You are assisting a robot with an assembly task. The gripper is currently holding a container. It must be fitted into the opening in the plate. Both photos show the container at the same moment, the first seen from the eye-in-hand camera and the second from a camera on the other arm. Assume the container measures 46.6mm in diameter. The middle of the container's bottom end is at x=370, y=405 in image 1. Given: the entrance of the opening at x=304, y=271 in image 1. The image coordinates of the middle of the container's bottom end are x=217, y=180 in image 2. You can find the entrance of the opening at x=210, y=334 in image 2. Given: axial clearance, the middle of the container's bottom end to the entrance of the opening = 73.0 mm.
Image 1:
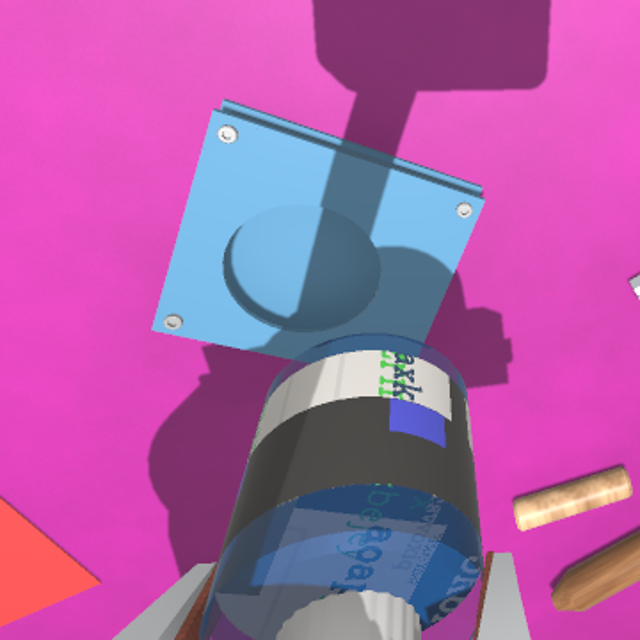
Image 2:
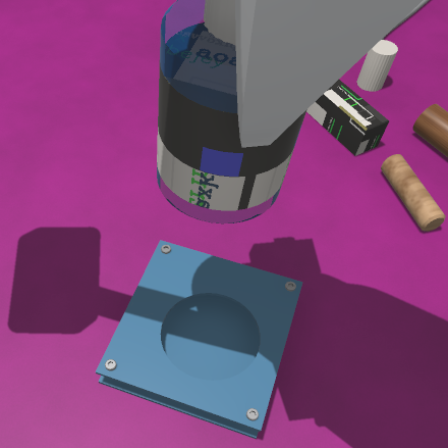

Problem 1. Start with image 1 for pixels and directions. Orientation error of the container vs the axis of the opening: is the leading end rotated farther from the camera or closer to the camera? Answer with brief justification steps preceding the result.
Leading end at x=370, y=405
50 mm back along its center line: x=353, y=602
If it were straight, that would be at x=352, y=596
The difference has a component of 6.8 px farther from the camera
At about 4.03 px/mm, that's 6.8 / 4.03 = 1.7 mm
Its tail end leans asin(1.7 / 50) = 2° that way, so its leading end points closer to the camera
=> closer

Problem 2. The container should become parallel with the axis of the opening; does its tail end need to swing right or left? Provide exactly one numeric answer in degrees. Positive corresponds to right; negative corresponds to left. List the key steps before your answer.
Leading end at x=370, y=405
50 mm back along its center line: x=353, y=602
If it were straight, that would be at x=352, y=596
The difference has a component of 2.8 px right
At about 5.9 px/mm, that's 2.8 / 5.9 = 0.5 mm
Its tail end leans asin(0.5 / 50) = 1° that way, so its leading end points left
=> -1

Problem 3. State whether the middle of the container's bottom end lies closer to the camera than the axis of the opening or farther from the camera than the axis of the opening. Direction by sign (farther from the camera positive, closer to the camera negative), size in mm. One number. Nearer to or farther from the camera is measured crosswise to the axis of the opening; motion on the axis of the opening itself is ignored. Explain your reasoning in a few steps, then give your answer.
Image 1: leading end at x=370, y=405, opening at x=304, y=271
Image 2: leading end at x=217, y=180, opening at x=210, y=334
Let g be the gap along the axis, d the offset away from image 1's camera, and s the offset to the right in image 1
s ≈ 24.5 mm
In image 1 it looks 27.8 mm out along the axis: 0.51 g + 0.86 d - 0.09 s = 27.8
In image 2 it looks -7.4 mm across the axis (right is positive): 1.0 d + 0.03 s = -7.4
Solving: g = 72.6 mm, d = -8.1 mm
=> -8.1
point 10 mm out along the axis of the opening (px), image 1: x=299, y=286
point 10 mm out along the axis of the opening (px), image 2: x=212, y=324
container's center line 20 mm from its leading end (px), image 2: x=225, y=135
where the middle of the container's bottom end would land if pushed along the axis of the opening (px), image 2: x=203, y=290
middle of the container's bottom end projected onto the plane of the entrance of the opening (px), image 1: x=384, y=262
